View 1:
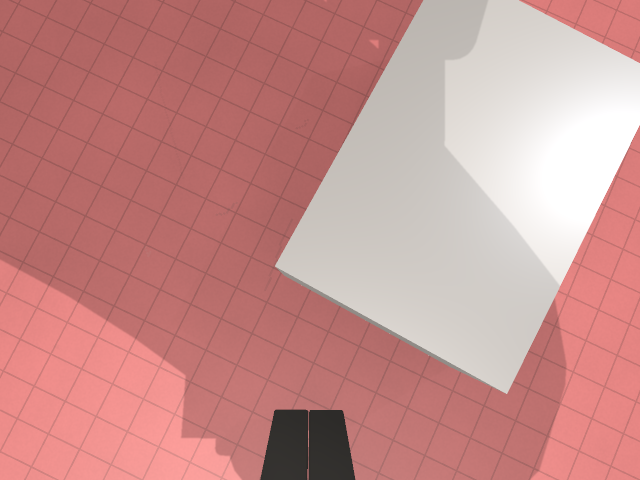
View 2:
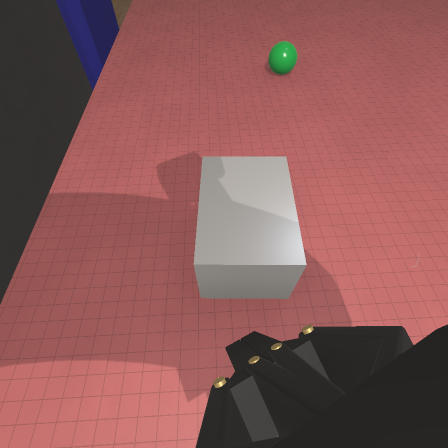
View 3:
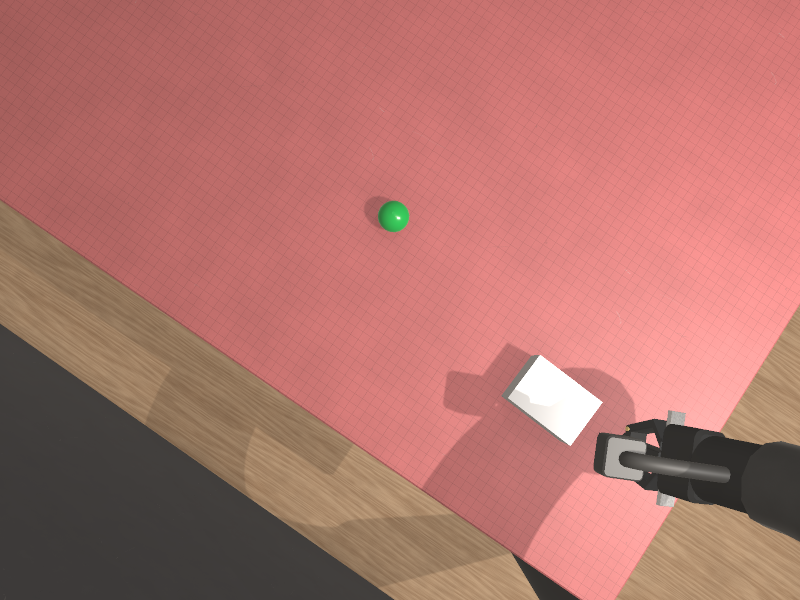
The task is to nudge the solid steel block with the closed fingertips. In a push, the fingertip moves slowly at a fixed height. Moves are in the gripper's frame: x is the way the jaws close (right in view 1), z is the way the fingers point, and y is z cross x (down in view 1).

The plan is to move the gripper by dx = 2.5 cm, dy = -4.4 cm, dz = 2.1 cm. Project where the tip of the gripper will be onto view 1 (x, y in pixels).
(398, 269)

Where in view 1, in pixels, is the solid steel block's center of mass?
(447, 190)

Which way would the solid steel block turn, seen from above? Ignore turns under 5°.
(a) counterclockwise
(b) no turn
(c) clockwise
b

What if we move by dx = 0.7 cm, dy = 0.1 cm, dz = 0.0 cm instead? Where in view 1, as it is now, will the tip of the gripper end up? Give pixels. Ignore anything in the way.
(335, 445)

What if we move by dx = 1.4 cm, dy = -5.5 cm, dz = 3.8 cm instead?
(356, 215)

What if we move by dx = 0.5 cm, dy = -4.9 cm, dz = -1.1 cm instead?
(333, 301)

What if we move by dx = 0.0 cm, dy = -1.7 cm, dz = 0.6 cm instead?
(309, 378)
